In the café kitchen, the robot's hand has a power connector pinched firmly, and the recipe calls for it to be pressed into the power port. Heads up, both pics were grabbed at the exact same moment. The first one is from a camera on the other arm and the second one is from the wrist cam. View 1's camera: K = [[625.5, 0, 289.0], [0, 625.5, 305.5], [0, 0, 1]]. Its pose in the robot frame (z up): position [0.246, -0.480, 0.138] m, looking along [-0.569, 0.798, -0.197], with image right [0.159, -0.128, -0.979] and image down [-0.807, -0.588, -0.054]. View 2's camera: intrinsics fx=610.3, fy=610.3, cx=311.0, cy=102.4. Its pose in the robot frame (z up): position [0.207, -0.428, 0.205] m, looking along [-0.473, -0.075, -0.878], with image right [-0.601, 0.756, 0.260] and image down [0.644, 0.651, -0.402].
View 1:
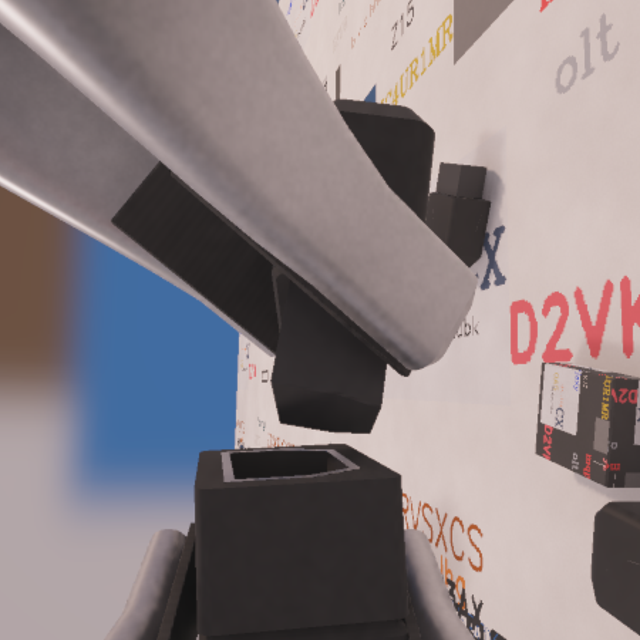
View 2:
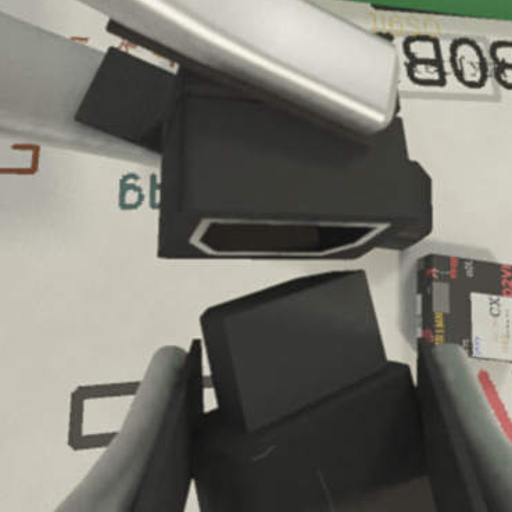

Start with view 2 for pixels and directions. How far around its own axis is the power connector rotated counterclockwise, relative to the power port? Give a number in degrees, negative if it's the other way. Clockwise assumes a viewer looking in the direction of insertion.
-10

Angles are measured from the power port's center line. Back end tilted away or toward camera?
away

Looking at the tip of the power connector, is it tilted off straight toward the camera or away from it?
Toward

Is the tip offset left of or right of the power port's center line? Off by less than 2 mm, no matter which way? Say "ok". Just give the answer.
ok

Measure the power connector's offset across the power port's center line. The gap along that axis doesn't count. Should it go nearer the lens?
Yes
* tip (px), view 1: [324, 414]
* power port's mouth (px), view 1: [284, 461]
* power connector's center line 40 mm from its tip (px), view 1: [363, 171]
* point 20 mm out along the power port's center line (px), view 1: [279, 312]
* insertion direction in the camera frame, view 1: [0.04, 0.99, -0.10]
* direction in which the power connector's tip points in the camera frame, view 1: [-0.18, 0.91, -0.38]
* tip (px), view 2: [275, 291]
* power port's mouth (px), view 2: [282, 239]
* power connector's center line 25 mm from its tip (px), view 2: [316, 475]
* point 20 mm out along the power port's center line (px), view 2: [291, 397]
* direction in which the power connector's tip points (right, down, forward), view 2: [-0.24, -0.96, 0.14]
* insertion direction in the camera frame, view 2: [-0.08, -0.88, 0.46]
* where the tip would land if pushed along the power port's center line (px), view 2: [273, 250]
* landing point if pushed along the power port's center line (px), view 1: [326, 459]

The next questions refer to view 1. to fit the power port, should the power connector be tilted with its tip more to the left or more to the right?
right
